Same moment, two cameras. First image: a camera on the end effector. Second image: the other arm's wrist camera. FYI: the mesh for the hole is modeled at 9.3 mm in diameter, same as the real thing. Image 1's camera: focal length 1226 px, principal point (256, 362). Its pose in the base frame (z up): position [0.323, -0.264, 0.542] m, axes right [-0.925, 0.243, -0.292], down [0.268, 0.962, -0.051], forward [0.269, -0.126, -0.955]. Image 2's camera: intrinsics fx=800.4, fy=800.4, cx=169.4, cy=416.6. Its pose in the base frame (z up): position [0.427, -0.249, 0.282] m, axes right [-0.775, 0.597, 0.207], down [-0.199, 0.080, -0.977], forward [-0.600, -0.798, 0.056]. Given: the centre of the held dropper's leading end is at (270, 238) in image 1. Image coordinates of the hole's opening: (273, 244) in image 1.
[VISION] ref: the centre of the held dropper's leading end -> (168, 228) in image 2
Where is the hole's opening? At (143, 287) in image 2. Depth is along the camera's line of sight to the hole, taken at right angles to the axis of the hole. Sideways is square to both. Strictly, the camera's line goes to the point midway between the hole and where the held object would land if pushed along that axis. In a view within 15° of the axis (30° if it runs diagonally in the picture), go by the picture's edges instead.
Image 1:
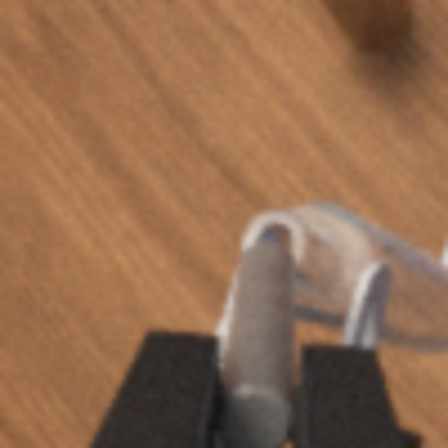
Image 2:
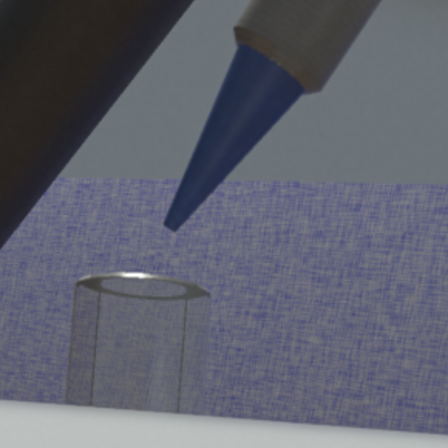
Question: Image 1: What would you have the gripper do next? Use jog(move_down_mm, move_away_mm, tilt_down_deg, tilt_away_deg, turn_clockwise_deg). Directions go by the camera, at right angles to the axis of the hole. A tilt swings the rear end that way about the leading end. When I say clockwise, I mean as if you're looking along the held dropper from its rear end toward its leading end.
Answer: jog(0.9, 2.1, -15, 31, 0)
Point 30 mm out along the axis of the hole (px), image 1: (207, 217)
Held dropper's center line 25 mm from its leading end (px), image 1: (267, 275)
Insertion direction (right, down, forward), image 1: [0.41, 0.08, 0.91]
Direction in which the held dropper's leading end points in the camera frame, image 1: [0.03, -0.36, 0.93]
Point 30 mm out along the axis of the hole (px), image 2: (165, 8)
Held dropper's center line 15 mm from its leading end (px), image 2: (250, 102)
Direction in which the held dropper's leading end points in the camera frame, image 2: [-0.55, 0.80, 0.24]
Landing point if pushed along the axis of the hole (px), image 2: (164, 290)
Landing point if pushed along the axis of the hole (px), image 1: (283, 243)

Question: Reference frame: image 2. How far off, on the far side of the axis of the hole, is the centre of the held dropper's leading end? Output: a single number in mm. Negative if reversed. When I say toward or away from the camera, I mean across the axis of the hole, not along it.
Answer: 0.8
